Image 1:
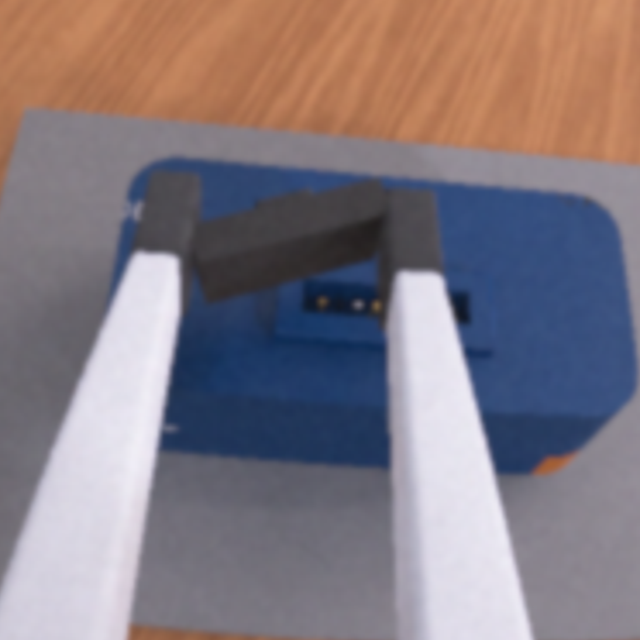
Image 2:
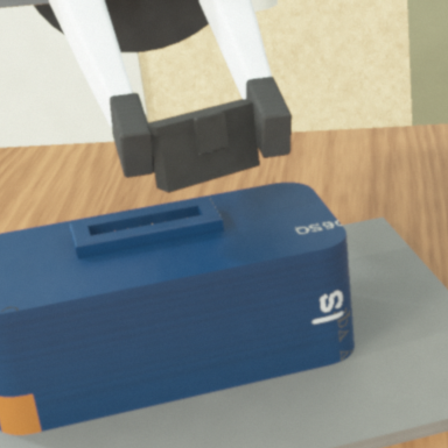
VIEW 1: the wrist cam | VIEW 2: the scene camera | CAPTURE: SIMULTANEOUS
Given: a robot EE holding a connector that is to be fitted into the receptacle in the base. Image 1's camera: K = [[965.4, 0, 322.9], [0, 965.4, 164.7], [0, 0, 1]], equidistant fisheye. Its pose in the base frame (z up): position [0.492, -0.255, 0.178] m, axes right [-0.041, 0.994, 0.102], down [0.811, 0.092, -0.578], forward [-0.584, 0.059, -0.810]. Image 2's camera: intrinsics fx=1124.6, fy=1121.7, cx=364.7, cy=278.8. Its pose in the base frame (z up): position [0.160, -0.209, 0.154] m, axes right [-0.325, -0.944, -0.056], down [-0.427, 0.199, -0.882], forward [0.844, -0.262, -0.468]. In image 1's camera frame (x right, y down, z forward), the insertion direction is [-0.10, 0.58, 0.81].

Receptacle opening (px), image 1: [387, 301]
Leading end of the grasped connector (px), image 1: [285, 267]
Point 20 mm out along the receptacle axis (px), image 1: [408, 238]
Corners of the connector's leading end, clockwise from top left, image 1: [196, 273], [361, 230], [373, 260], [206, 305]
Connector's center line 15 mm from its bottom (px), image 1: [291, 223]
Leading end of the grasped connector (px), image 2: [209, 177]
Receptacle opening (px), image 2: [145, 220]
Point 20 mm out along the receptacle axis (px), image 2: [133, 144]
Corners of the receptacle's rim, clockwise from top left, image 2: [87, 225], [198, 205], [203, 214], [90, 235]
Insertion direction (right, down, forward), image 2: [0.06, 0.88, 0.47]
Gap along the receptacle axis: 8.3 mm
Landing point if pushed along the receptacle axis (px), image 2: [213, 207]
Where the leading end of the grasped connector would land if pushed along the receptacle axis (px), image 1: [282, 292]
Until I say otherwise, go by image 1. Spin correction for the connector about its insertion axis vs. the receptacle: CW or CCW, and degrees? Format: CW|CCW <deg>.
CW 21
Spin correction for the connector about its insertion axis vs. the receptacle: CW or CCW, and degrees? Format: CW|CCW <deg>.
CW 21
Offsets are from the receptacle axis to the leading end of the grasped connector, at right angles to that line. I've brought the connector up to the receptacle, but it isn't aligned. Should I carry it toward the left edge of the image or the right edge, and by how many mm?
The right edge, 16.9 mm
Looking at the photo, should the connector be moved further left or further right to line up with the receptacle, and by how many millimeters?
Further right, 16.9 mm
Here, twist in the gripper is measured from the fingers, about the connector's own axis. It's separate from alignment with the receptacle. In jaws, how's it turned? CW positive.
-21°
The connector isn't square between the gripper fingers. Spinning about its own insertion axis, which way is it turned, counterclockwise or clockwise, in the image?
counterclockwise
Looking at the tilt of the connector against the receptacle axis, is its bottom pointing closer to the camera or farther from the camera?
Farther
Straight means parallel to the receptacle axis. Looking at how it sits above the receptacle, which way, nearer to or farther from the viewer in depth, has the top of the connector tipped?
Toward the viewer
